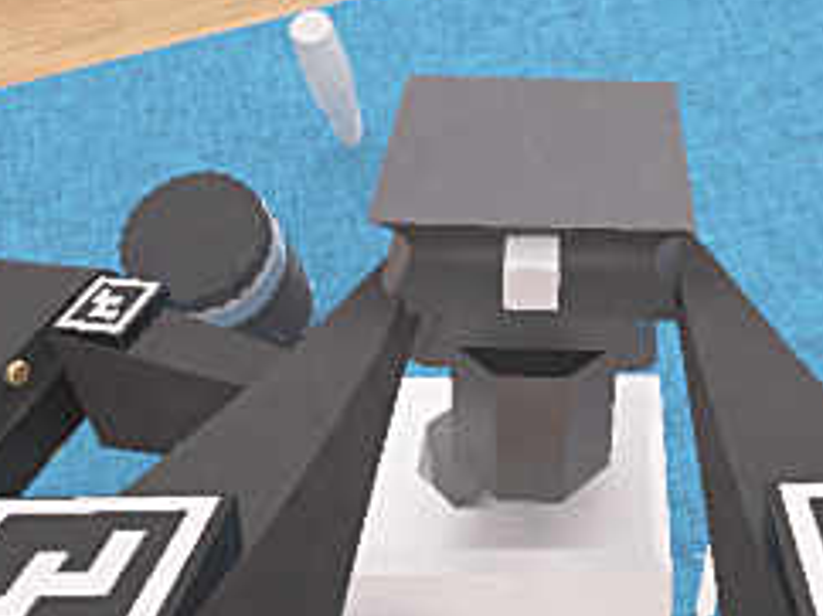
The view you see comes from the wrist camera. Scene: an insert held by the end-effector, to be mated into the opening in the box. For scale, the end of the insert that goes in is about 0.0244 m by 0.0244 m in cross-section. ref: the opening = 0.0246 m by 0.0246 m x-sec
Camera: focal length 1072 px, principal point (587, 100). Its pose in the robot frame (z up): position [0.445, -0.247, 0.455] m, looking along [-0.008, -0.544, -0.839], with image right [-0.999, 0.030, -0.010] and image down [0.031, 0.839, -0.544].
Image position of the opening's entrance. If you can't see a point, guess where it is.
(495, 446)
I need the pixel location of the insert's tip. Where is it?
(533, 442)
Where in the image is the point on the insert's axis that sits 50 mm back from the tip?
(536, 183)
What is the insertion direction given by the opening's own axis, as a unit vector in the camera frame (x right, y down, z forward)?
[0.02, 0.87, 0.50]
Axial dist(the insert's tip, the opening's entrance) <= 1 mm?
no
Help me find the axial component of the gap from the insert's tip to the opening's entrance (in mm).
4.6 mm
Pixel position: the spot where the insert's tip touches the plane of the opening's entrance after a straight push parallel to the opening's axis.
(534, 462)
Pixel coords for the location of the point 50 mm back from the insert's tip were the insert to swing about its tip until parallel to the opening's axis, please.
(515, 182)
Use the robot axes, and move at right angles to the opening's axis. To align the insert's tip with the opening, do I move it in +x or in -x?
+x
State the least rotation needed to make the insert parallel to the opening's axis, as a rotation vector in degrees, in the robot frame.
[0, 3, 2]
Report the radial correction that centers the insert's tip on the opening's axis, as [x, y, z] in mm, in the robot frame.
[6.4, -3.2, -1.6]
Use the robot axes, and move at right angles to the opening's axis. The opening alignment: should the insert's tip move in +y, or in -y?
-y
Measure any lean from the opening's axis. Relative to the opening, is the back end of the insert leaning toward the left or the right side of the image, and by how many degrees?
Toward the right side, 3.3 degrees
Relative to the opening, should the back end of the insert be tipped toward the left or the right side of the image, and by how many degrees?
Toward the left side, 3.3 degrees
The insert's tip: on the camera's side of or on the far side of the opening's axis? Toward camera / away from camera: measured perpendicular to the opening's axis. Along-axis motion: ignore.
camera's side
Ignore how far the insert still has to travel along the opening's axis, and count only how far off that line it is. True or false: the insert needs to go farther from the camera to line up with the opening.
True
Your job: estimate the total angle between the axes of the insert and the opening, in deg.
3.4°
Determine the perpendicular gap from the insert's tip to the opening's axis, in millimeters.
7.4 mm
